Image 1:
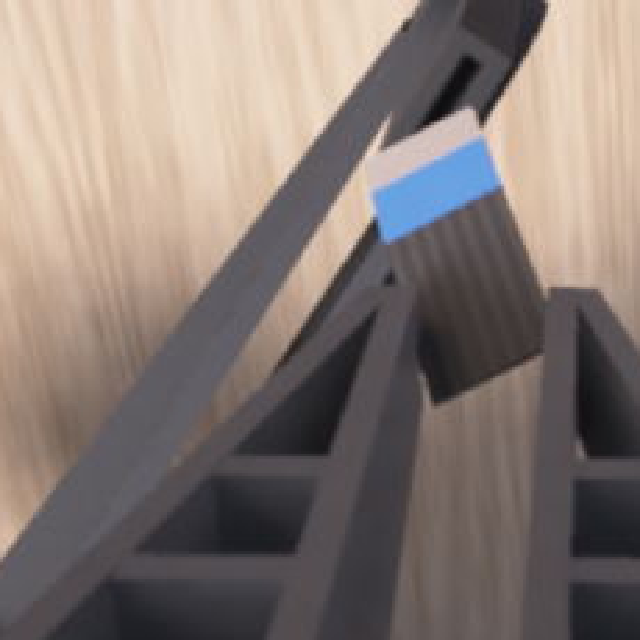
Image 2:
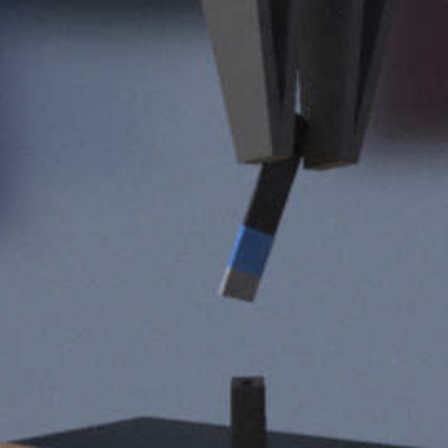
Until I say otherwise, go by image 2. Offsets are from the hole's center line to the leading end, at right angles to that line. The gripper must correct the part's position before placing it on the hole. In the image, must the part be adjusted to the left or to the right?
To the right
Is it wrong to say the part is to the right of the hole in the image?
Yes
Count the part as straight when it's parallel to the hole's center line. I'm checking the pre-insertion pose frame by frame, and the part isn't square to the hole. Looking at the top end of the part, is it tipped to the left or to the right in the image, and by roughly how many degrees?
To the right, about 20°
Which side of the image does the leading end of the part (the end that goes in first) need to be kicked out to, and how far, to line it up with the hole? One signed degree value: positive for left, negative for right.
-20°
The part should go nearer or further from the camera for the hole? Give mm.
Nearer, 1.3 mm.
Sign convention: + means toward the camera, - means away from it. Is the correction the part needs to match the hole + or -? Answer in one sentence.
The correction is +.
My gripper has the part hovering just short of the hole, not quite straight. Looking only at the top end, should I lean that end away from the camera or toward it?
Away from the camera.
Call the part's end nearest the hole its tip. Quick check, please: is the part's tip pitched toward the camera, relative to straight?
No
